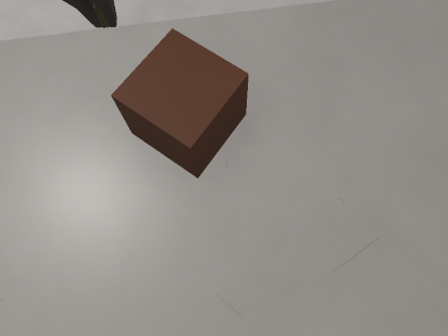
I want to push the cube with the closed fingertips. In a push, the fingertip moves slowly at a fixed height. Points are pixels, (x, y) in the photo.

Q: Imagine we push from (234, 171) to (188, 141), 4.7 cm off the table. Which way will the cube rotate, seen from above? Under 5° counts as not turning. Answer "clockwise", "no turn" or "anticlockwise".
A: clockwise
